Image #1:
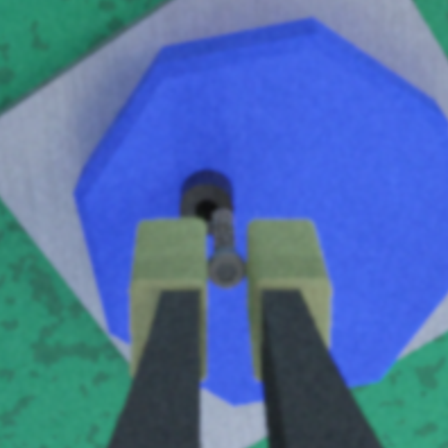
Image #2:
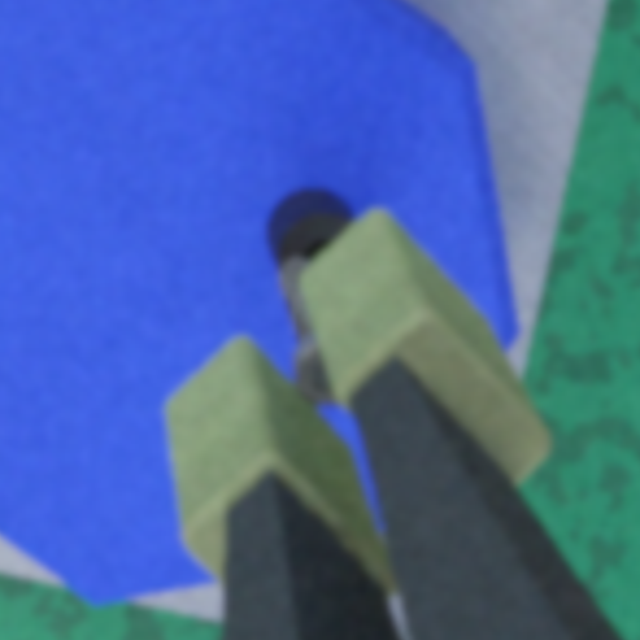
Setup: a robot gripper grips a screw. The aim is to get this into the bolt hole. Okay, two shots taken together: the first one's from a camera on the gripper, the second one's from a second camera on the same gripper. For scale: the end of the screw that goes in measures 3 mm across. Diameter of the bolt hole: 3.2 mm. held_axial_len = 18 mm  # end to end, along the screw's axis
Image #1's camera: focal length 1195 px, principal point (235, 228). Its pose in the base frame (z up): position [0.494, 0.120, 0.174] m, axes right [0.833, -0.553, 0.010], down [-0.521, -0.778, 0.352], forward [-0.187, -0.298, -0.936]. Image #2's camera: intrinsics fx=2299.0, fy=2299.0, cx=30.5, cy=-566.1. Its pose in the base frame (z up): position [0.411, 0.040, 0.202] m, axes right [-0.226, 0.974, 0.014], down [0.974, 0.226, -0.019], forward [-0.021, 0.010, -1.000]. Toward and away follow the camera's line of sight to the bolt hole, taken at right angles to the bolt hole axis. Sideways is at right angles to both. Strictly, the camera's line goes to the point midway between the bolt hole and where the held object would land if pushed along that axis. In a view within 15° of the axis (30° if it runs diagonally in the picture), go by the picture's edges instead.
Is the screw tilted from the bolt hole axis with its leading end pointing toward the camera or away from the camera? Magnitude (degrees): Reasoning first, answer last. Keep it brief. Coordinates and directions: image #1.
Leading end at (222, 219)
10 mm back along its center line: (224, 247)
If it were straight, that would be at (222, 247)
The difference has a component of 0.3 px toward the camera
At about 7.61 px/mm, that's 0.3 / 7.61 = 0.0 mm
Its tail end leans asin(0.0 / 10) = 0° that way
Answer: 0°
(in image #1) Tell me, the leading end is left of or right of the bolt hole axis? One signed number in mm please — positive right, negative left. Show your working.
Leading end at (222, 219), bolt hole at (206, 210)
Gap along the axis ≈ 1.1 mm
Pushed straight in, it lands at (222, 216)
Its miss has a component of 16.4 px right
Scale that way ≈ 7.64 px/mm
Offset = 16.4 / 7.64 = 2.1 mm
Answer: 2.1
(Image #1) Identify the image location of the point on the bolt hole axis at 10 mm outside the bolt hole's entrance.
(205, 238)
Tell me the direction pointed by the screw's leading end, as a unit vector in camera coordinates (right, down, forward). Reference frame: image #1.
[-0.03, -0.35, 0.94]
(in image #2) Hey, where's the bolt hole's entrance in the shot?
(324, 261)
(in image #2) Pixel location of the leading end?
(297, 278)
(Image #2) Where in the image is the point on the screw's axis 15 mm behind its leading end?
(323, 358)
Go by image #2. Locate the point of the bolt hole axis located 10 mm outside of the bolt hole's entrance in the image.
(343, 309)
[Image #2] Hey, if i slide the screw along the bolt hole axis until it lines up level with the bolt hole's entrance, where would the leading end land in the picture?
(296, 273)
